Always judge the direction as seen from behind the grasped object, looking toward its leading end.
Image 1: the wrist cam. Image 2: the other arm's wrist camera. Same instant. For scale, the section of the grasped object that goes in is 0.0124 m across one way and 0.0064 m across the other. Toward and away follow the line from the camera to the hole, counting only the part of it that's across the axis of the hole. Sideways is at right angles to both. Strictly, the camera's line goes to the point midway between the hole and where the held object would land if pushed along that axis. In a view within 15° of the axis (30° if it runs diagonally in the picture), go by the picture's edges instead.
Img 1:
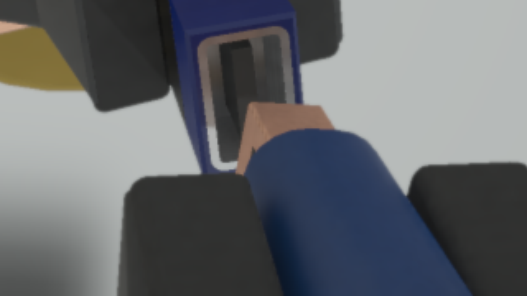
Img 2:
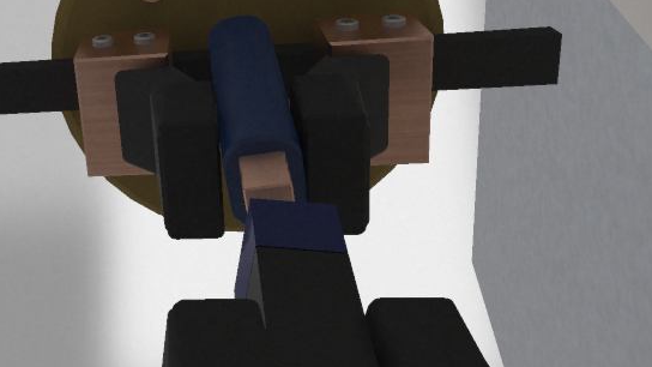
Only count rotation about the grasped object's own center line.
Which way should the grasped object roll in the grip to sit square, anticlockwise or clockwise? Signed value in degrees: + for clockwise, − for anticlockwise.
-6
